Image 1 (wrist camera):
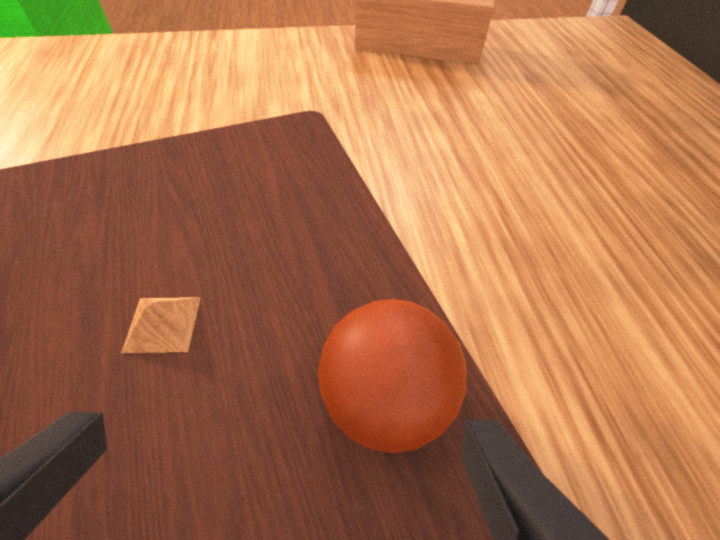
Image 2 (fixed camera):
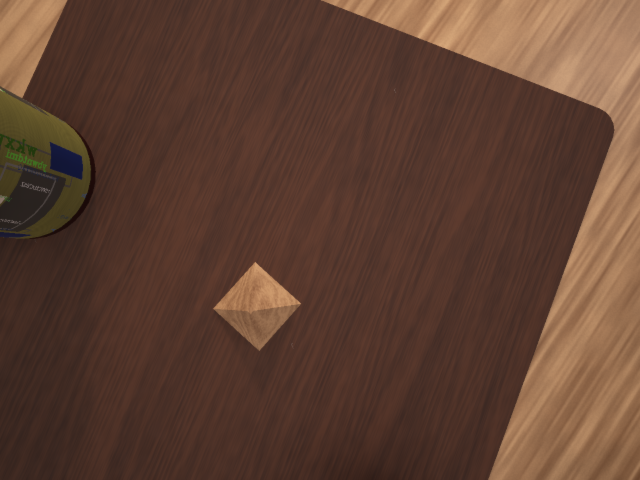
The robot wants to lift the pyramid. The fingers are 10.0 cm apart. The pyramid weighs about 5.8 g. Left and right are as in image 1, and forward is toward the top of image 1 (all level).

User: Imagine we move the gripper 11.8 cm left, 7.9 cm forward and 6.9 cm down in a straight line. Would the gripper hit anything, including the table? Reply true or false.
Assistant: false
